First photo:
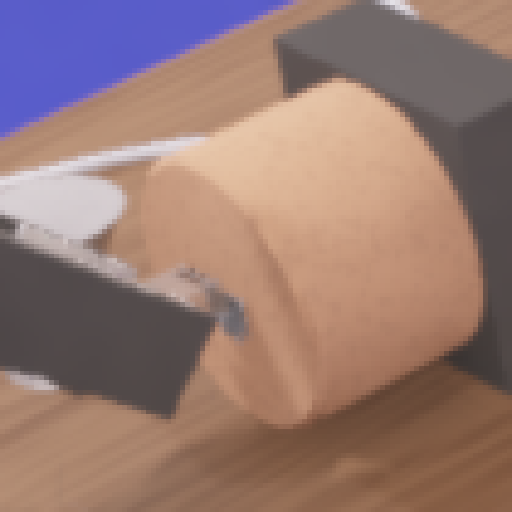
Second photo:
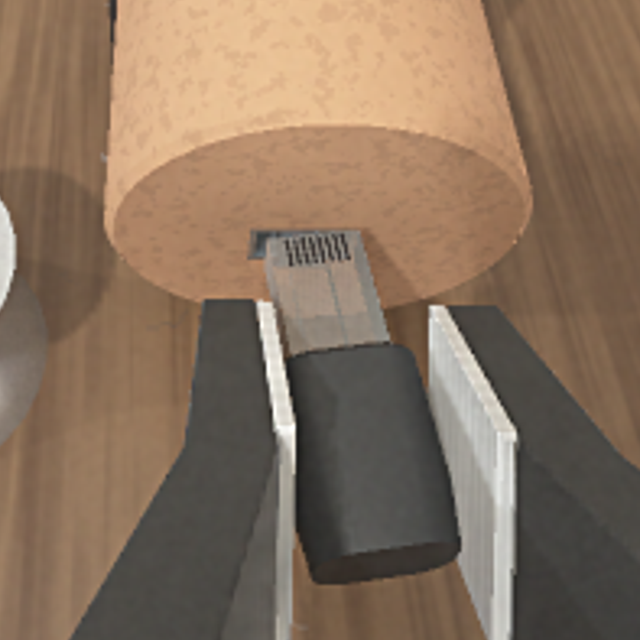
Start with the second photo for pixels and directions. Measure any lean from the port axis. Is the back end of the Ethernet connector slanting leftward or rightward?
It slants rightward.
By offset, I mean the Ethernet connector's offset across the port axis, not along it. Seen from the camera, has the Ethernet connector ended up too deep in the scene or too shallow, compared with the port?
Too shallow
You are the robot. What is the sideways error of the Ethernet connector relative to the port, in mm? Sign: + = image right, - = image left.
+1.1 mm
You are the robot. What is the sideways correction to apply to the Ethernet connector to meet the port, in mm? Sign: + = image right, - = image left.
-1.1 mm
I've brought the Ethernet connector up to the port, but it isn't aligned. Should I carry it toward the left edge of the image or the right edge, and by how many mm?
The left edge, 1.1 mm
